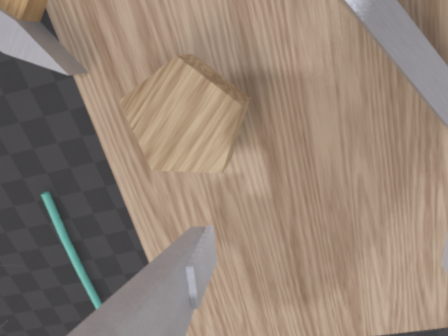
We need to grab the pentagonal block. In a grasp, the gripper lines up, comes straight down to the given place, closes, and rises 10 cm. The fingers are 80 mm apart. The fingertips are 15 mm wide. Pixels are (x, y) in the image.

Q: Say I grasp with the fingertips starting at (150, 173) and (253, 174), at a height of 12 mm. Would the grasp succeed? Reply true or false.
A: false
